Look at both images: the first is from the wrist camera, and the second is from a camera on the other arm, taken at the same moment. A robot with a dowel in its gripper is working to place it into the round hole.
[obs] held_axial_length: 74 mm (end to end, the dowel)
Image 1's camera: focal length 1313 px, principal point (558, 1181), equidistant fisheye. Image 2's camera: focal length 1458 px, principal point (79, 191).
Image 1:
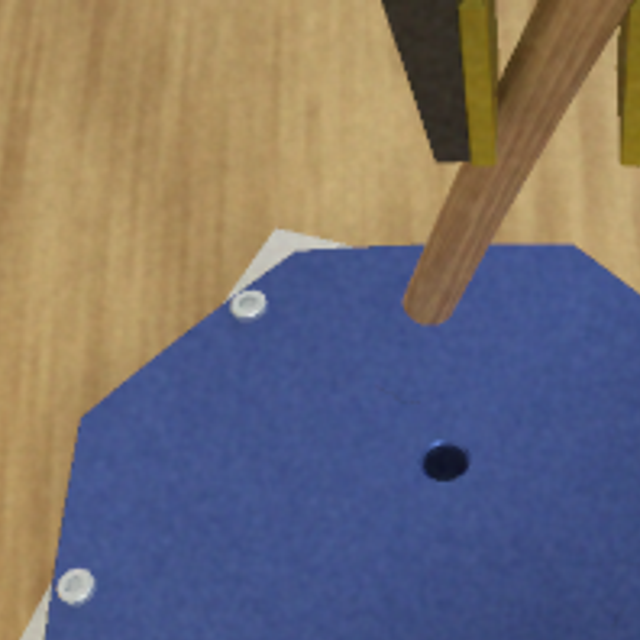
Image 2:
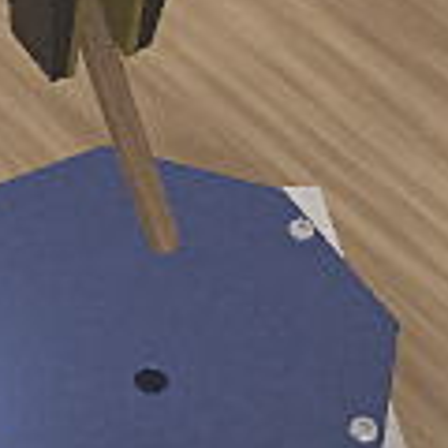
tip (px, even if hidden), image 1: (427, 304)
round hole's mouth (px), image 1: (444, 460)
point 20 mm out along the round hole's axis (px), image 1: (432, 379)
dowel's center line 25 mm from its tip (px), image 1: (473, 211)
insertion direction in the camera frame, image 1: [0.00, 0.00, 1.00]
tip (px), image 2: (165, 244)
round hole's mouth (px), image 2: (151, 379)
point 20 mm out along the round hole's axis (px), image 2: (165, 318)
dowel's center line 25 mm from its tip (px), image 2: (130, 141)
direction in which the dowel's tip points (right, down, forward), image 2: [0.27, 0.71, 0.65]
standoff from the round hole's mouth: 39 mm
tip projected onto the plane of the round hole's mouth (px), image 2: (138, 371)
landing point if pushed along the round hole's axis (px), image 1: (453, 477)
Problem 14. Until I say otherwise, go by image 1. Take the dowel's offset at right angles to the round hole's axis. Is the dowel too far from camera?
No
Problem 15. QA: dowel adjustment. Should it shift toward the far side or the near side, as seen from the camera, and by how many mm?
Far side, 3 mm
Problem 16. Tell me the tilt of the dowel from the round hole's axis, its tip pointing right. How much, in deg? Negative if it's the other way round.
-12
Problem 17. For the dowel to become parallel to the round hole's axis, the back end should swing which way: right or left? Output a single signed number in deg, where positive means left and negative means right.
12
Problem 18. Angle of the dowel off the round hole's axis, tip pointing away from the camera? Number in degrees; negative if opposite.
18
